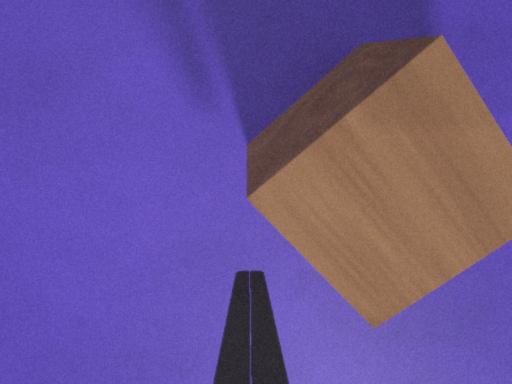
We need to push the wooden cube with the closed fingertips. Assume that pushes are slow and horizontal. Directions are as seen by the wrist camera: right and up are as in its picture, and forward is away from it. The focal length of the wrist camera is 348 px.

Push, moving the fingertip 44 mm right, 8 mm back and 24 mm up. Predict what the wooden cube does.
It slides, and turns counterclockwise by about 20° (seen from above).

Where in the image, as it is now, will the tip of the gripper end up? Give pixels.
(370, 214)
